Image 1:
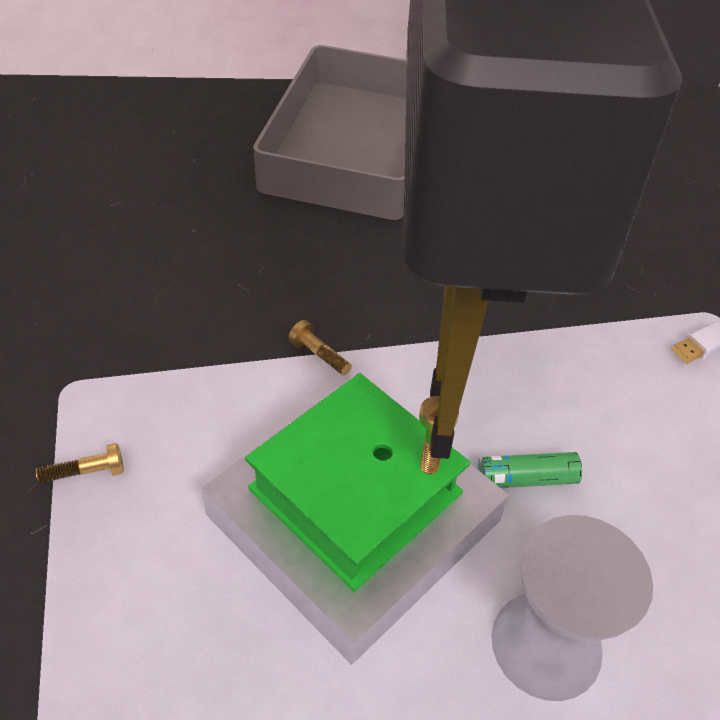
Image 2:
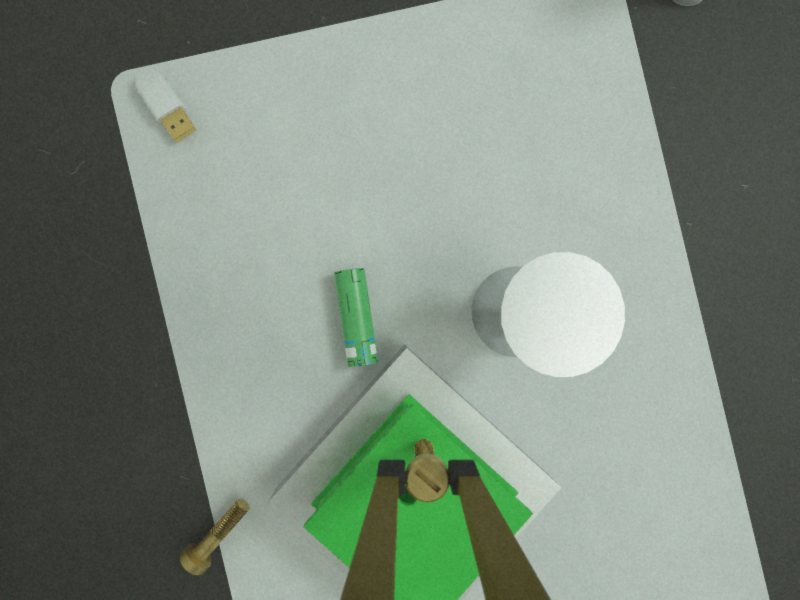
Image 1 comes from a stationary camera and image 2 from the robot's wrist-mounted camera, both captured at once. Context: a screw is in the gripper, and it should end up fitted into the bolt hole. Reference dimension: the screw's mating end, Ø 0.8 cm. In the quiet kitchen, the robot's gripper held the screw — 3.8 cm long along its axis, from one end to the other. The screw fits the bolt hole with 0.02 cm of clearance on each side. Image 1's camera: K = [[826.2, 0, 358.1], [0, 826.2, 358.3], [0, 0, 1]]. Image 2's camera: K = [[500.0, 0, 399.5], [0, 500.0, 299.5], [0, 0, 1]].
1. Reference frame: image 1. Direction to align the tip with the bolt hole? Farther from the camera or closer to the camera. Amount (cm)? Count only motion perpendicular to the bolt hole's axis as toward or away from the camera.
farther, 0.44 cm

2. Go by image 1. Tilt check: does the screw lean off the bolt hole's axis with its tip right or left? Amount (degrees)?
0°

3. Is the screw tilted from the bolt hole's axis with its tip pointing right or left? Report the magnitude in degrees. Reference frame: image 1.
0°
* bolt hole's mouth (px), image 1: [382, 451]
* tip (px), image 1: [429, 467]
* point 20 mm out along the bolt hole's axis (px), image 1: [386, 424]
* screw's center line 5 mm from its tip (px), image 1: [430, 460]
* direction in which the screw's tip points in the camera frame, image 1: [-0.04, 0.68, 0.73]
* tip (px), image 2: [423, 447]
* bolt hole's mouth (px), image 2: [407, 496]
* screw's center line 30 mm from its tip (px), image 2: [426, 472]
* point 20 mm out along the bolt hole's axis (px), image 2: [410, 516]
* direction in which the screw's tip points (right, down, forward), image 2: [0.01, 0.01, 1.00]
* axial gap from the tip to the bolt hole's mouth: 0.03 cm
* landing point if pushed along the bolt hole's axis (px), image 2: [423, 447]
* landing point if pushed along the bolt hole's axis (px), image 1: [429, 467]
